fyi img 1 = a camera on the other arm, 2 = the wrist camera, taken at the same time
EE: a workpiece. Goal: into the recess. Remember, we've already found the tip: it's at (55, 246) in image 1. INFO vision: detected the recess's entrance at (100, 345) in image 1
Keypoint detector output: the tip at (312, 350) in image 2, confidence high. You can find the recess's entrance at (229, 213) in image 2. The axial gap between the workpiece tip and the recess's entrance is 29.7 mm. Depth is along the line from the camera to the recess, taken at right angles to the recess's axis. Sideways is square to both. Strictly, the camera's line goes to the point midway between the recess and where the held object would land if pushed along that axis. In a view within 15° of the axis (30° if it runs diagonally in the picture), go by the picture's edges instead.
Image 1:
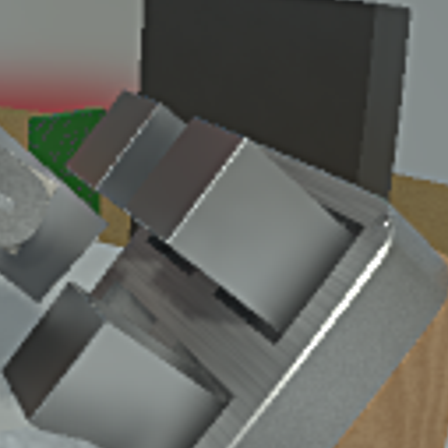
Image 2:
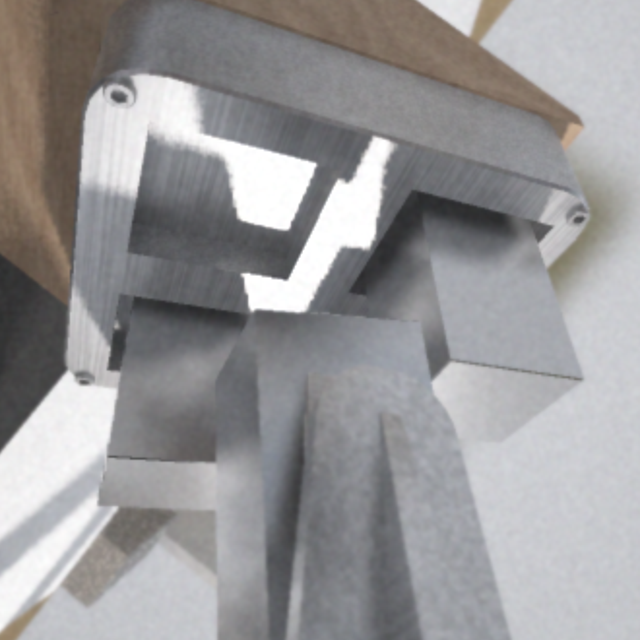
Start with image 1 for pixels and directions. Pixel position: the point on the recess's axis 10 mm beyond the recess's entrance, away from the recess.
(74, 327)
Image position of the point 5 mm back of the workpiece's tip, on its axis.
(43, 236)
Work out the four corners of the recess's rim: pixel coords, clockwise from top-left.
(116, 279), (158, 319), (81, 417), (48, 367)
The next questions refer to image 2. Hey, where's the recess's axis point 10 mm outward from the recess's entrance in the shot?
(227, 252)
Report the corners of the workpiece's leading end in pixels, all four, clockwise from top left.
(254, 306), (419, 320), (355, 383), (215, 378)
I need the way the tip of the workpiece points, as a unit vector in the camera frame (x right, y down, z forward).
[-0.13, -0.87, 0.48]
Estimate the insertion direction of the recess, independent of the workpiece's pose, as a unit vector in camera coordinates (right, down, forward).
[-0.09, -0.79, 0.60]
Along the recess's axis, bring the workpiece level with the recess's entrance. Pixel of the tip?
(307, 228)
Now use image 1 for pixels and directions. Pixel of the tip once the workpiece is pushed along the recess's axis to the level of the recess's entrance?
(132, 301)
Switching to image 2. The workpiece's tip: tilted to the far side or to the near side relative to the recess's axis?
Near side
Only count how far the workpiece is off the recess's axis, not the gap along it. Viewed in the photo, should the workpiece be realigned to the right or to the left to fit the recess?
Left
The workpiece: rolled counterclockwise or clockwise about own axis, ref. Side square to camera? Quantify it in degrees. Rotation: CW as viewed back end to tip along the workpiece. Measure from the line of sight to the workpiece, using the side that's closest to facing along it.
Clockwise, 21°
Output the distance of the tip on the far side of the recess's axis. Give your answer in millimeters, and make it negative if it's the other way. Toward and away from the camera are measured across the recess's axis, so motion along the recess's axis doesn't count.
3.4
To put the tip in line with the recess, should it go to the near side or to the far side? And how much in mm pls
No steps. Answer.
Near side, 3.4 mm
